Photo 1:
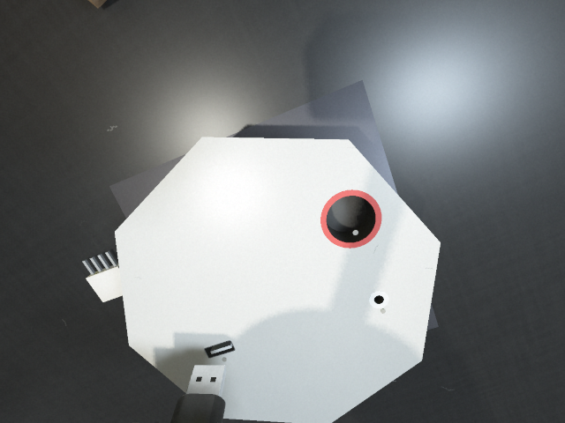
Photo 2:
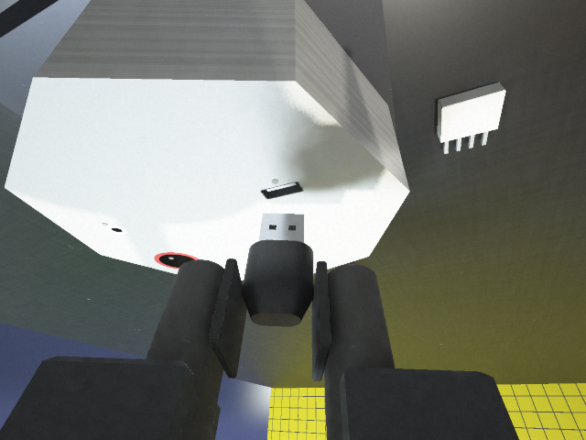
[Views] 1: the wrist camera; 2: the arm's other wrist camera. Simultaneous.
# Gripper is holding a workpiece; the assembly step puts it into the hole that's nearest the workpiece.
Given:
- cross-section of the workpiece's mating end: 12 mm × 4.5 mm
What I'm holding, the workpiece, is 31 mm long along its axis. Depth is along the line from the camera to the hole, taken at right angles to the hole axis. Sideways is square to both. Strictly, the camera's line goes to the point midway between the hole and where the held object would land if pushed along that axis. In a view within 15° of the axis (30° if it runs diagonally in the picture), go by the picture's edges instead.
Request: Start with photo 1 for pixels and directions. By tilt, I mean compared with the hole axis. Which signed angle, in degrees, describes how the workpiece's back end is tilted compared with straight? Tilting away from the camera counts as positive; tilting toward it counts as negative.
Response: +12.4°

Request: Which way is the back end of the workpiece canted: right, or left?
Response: It's canted right.

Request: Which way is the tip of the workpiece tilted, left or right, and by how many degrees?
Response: Left, 6.7 degrees

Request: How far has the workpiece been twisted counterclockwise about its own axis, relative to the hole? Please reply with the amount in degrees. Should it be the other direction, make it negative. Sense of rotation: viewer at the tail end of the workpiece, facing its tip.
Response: -21.7

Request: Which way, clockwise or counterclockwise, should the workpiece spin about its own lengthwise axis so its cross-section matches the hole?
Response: counterclockwise
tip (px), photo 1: (210, 368)
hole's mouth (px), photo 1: (219, 349)
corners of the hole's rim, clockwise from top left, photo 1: (204, 348), (230, 340), (234, 349), (208, 357)
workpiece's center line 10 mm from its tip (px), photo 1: (203, 395)
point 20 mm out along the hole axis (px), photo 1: (204, 389)
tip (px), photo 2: (283, 218)
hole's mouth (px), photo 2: (282, 190)
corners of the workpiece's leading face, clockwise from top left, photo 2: (262, 212), (304, 213), (304, 224), (263, 223)
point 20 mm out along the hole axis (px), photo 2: (280, 250)
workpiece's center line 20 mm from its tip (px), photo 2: (279, 277)
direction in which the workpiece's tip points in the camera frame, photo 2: [0.03, -0.72, 0.70]
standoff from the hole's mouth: 10.1 mm
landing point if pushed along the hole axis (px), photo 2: (284, 190)
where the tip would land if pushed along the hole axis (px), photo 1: (217, 349)

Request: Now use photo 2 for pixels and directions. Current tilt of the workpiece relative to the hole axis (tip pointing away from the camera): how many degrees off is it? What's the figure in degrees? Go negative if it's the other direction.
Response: 13.9

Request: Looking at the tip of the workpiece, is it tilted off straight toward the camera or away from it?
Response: Away
